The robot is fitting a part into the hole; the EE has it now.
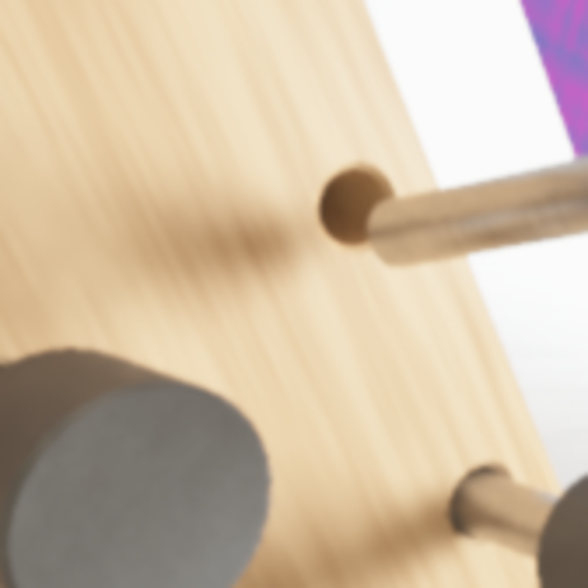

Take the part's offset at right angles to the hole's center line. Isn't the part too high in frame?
No
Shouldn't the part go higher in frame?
Yes
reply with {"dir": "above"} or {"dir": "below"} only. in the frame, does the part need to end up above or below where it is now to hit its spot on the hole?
{"dir": "above"}
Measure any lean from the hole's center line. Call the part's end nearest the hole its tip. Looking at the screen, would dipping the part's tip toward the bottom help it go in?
No
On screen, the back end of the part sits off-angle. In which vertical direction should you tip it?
Down
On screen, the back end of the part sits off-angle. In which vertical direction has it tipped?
Up
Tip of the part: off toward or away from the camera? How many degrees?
Toward, 10°
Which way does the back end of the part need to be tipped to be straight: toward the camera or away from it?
The back end needs to be tipped toward the camera.
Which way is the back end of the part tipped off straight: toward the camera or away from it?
The back end is tipped away from the camera.
